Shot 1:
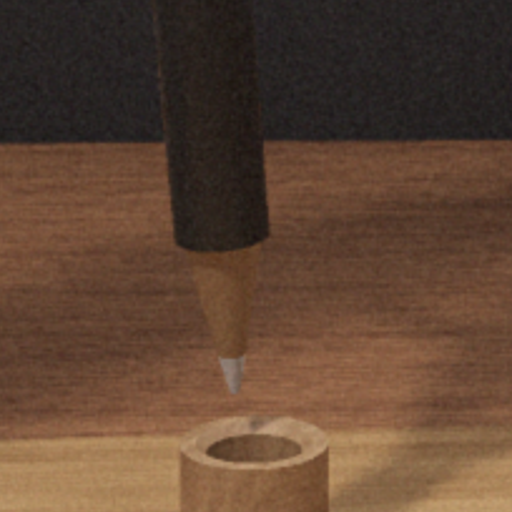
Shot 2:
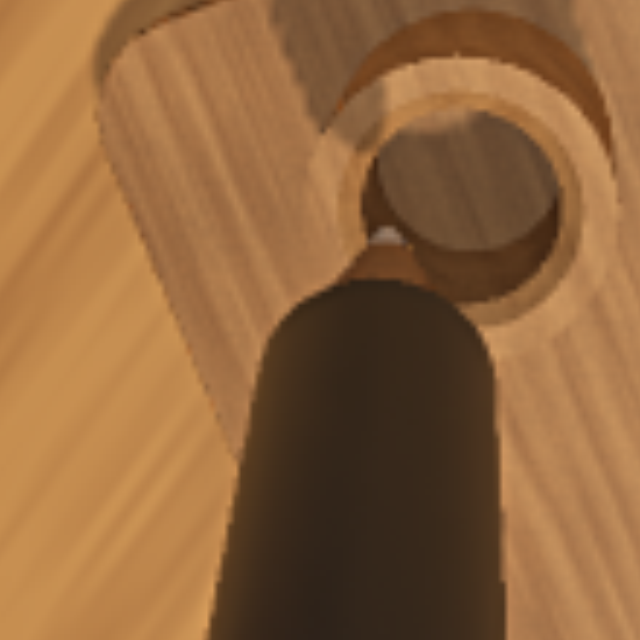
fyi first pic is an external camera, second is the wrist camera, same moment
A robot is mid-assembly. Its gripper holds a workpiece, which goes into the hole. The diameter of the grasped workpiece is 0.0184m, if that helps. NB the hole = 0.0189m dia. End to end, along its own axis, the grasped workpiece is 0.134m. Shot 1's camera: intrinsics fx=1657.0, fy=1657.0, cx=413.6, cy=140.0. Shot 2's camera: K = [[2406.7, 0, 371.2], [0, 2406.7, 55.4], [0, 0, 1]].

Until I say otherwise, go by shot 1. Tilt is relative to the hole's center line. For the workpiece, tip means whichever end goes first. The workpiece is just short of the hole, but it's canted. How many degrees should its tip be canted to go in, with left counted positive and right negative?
+4°

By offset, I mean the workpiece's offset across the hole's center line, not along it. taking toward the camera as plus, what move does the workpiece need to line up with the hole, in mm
+4.8 mm

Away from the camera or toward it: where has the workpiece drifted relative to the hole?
Away from it

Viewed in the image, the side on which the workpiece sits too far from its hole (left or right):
Left

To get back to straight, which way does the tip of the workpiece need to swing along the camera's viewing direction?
Toward the camera

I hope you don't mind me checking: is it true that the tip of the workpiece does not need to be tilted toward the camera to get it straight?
No
